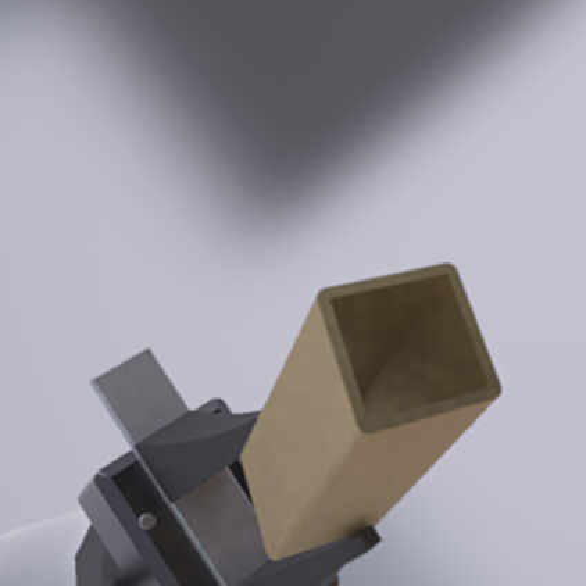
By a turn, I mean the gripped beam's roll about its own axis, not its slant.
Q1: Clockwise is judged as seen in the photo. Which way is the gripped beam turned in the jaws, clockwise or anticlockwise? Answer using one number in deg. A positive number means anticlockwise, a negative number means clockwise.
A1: -20

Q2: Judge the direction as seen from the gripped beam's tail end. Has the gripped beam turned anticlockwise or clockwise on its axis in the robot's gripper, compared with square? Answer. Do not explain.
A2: Anticlockwise

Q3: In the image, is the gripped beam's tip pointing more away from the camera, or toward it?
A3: Toward
